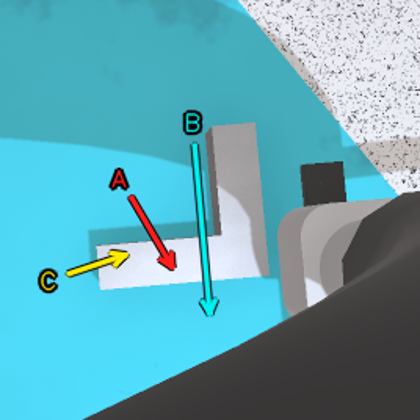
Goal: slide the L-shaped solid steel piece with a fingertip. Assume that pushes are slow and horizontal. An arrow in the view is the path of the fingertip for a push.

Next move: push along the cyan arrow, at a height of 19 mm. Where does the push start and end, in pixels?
From (194, 145) to (209, 313)

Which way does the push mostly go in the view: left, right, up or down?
down

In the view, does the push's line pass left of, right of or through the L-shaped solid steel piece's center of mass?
Through it

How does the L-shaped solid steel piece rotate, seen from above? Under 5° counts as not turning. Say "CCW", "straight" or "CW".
straight
